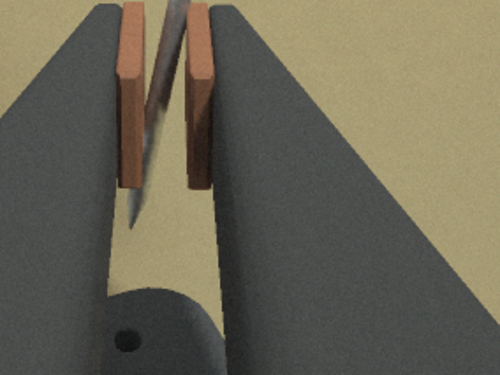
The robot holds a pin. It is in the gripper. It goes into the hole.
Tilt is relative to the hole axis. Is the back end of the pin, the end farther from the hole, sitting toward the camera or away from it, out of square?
Away from it

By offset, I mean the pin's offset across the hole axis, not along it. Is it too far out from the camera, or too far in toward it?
Too far out from the camera, 4 mm.

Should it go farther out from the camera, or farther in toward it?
Farther in toward the camera, 4 mm.

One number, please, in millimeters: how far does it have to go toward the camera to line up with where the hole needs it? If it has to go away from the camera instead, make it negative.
+4 mm

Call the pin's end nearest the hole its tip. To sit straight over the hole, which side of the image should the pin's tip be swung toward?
Right
